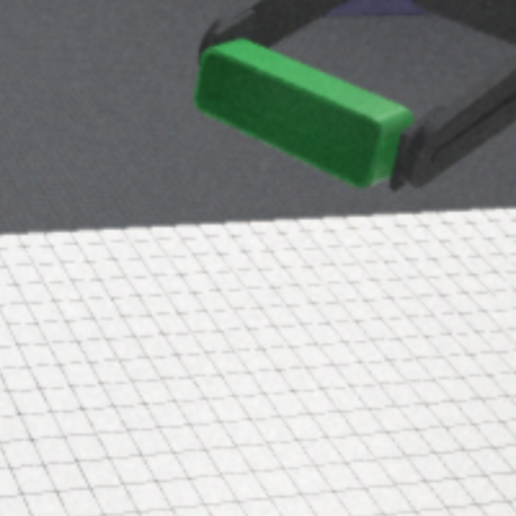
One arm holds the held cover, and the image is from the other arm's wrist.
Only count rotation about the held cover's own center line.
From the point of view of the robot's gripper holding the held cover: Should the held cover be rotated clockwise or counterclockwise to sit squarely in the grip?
Counterclockwise
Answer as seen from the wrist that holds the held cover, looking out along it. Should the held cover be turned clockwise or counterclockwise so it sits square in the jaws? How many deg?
Counterclockwise, 5°
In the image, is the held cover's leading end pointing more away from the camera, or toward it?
Toward
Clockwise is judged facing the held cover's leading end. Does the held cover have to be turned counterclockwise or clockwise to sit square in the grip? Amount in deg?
Clockwise, 5°
